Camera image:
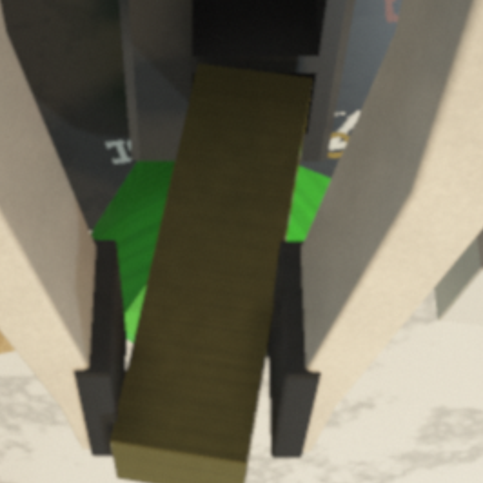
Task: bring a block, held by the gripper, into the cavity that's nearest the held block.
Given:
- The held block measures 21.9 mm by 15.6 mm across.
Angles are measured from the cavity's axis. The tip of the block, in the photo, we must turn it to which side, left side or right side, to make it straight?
left
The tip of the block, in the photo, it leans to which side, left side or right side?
right
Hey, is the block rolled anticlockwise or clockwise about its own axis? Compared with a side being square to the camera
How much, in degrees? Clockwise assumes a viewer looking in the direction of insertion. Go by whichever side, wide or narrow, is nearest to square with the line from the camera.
Anticlockwise, 5°
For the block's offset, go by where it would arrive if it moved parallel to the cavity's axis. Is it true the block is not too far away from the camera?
Yes
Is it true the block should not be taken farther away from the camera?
No
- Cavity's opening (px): (251, 104)
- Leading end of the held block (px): (252, 98)
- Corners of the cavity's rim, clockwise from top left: (191, 72), (316, 72), (307, 134), (191, 134)
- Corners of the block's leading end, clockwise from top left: (197, 62), (312, 77), (304, 132), (197, 118)
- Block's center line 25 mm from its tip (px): (232, 201)
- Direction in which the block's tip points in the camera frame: [0.18, -0.89, 0.42]
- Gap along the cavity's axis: 3 mm
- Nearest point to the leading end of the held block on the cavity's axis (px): (251, 117)
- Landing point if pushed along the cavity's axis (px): (252, 85)
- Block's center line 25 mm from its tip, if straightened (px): (255, 202)
